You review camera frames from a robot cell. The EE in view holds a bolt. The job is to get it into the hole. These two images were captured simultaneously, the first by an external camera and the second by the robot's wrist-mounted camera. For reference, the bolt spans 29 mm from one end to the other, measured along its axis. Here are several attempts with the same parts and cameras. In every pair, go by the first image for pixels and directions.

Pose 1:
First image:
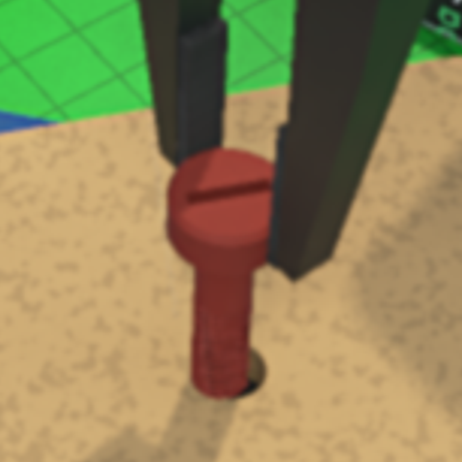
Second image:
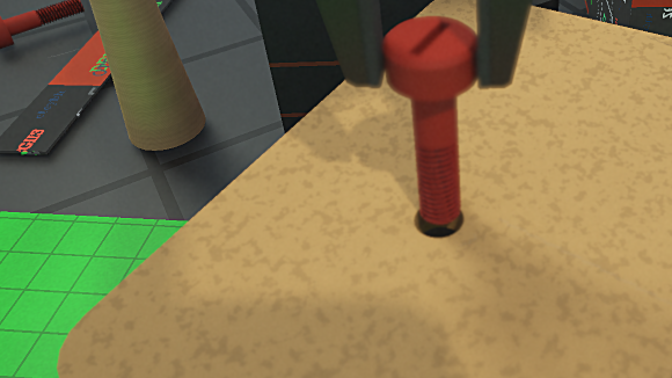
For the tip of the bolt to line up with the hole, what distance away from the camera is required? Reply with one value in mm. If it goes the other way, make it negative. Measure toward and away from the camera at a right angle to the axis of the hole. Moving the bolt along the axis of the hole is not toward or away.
1
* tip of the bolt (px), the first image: [218, 376]

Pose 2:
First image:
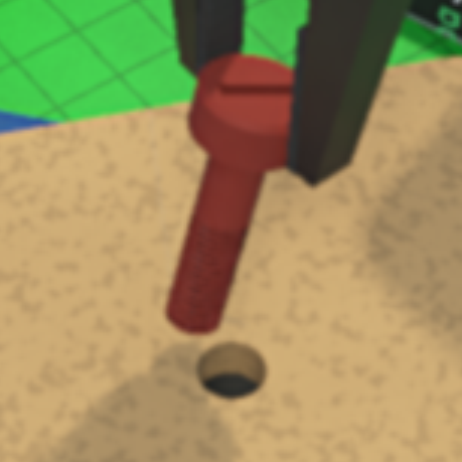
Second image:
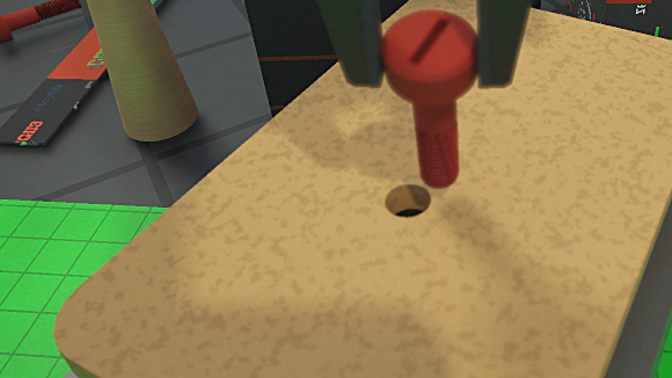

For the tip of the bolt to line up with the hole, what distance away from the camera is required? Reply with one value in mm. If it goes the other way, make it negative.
-3
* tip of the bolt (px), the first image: [192, 316]

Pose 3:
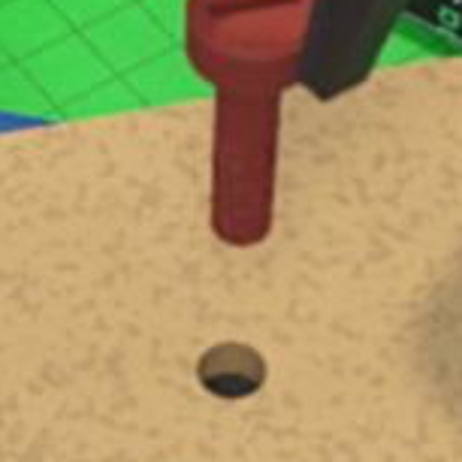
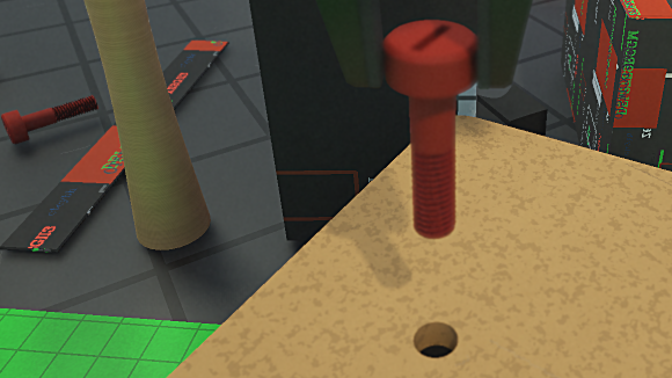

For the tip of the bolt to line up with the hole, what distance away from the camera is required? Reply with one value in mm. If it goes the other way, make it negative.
0
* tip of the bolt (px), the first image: [240, 223]

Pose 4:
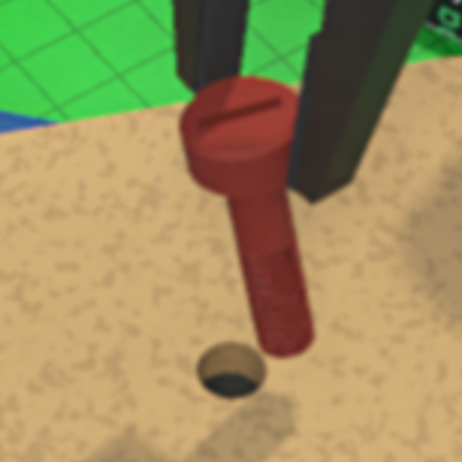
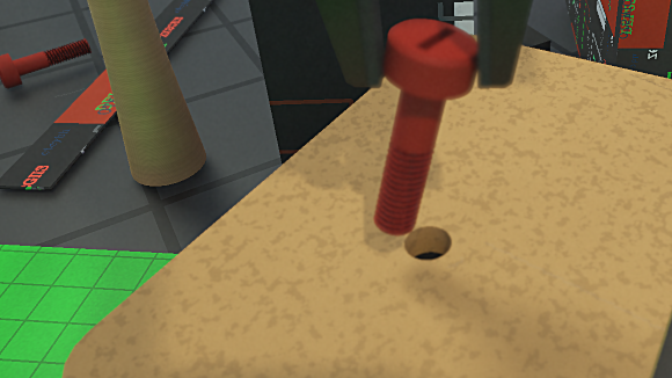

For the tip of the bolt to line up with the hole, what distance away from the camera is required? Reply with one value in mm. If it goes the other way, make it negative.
1
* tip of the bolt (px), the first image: [286, 338]
